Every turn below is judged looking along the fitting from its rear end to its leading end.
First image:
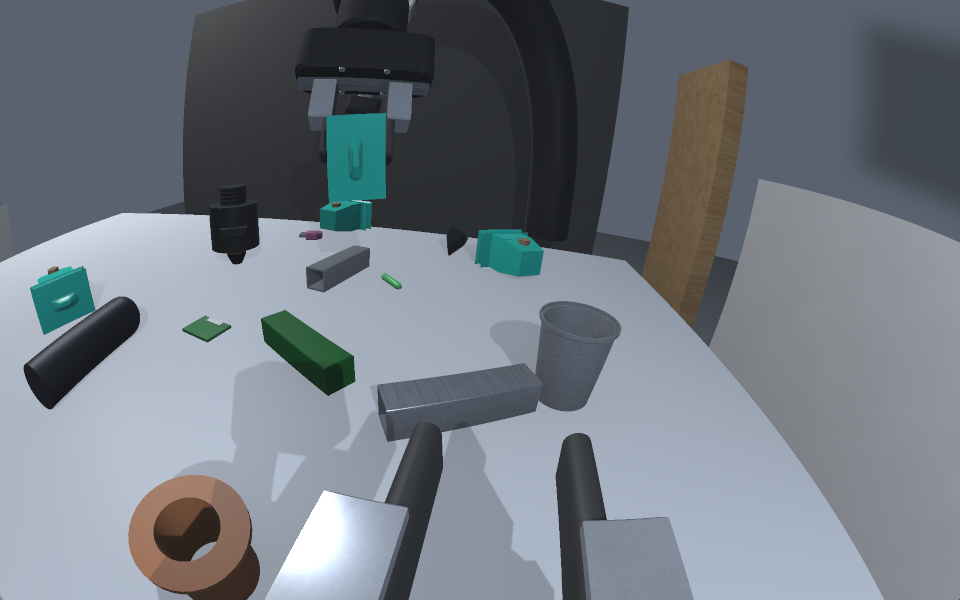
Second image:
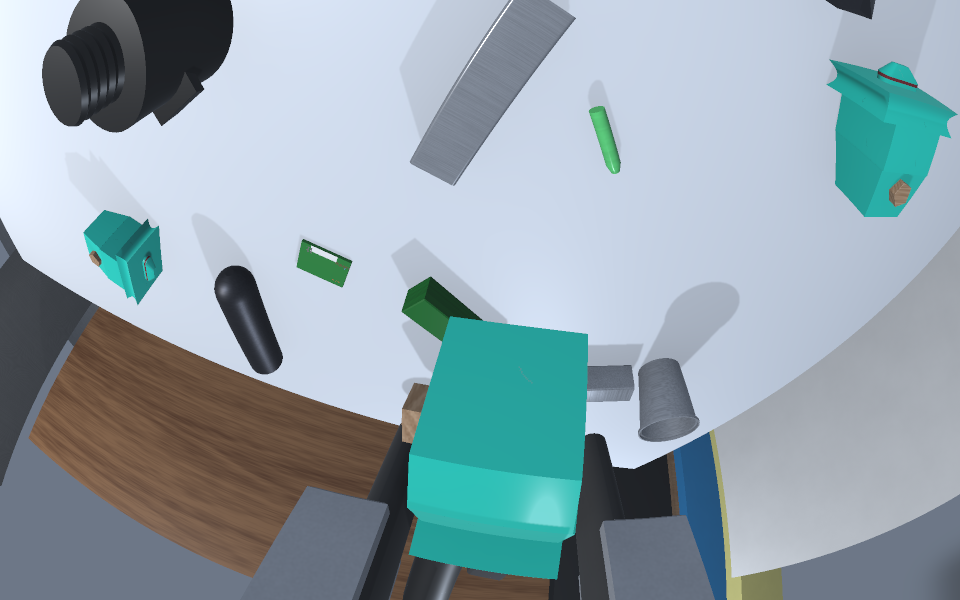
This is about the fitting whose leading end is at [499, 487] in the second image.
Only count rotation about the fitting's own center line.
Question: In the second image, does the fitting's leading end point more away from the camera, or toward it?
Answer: away

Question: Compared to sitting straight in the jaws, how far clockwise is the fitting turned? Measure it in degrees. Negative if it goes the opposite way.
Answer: 5

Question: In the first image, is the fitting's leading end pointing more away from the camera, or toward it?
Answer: toward
